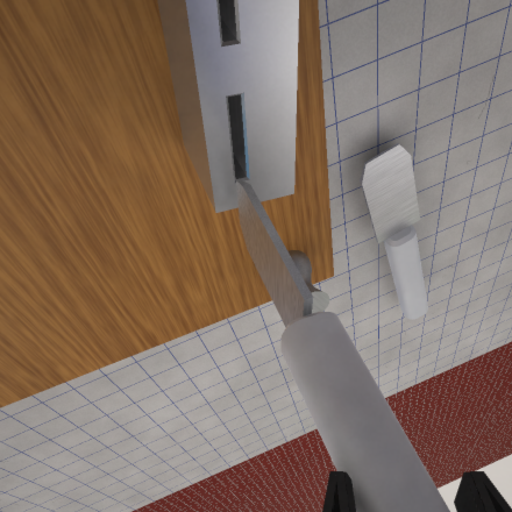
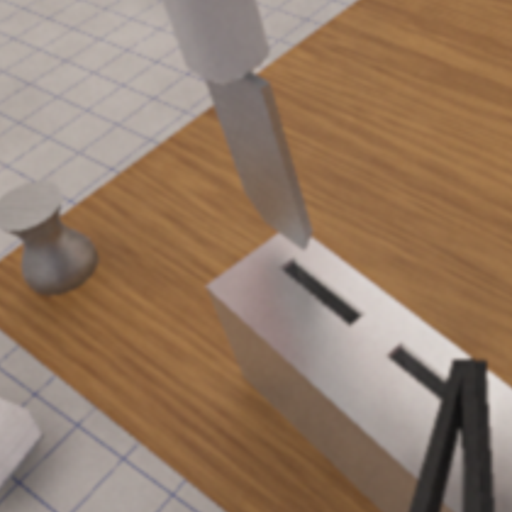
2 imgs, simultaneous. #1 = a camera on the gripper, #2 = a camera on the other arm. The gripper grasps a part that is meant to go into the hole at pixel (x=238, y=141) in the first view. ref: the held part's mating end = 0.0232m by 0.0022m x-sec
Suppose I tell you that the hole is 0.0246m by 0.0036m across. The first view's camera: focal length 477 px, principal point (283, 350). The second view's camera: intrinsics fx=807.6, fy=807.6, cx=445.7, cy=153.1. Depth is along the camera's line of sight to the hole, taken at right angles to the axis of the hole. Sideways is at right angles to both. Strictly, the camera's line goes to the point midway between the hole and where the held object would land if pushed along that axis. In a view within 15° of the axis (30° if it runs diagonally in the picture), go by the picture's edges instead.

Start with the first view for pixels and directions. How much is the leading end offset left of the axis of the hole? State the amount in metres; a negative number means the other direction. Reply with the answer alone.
0.008

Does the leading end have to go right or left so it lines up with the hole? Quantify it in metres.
0.008 m right

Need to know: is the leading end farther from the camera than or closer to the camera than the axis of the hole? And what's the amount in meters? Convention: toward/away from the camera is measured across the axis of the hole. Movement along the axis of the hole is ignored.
0.013 m farther

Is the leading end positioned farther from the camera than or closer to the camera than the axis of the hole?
Farther

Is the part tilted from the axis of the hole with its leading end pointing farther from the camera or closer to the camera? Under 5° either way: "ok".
ok

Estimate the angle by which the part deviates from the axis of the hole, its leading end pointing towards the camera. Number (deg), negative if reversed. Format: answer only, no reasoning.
2

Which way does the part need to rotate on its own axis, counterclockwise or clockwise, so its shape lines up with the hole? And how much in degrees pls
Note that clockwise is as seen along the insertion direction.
0°

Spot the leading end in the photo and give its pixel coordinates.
(239, 202)

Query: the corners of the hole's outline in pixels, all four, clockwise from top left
(228, 98), (241, 95), (247, 178), (236, 180)

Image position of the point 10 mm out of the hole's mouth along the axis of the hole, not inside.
(250, 161)

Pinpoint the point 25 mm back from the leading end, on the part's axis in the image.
(269, 259)

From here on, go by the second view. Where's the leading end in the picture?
(285, 234)

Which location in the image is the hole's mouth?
(320, 290)

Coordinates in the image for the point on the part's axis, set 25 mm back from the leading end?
(260, 156)

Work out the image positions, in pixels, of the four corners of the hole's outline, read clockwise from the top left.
(282, 268), (293, 259), (361, 313), (350, 323)

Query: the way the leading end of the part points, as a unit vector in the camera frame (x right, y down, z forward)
[0.09, 0.75, 0.66]

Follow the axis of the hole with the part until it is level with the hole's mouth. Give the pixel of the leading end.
(289, 250)

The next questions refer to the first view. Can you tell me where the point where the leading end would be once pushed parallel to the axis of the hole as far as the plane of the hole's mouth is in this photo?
(233, 190)

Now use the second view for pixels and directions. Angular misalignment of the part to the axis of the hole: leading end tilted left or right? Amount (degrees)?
1° right

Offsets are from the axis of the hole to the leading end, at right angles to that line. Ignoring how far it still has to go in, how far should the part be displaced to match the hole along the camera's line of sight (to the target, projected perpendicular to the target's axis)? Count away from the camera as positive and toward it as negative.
-15 mm
